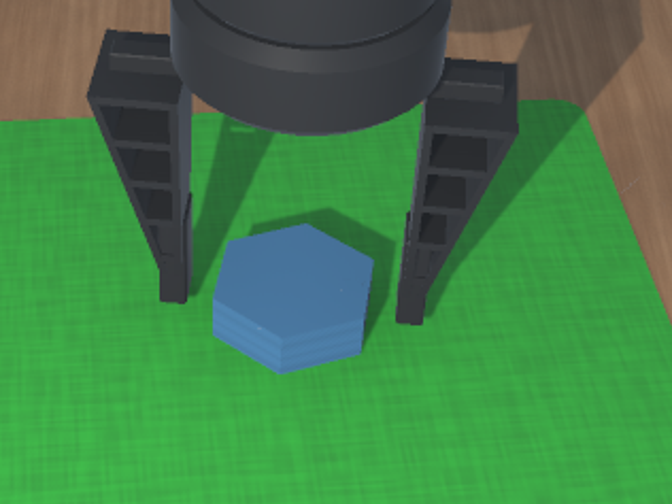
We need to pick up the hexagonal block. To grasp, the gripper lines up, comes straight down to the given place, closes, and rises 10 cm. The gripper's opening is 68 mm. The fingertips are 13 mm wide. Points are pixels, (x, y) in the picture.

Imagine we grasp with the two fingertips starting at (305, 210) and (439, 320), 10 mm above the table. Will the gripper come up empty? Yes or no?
Yes
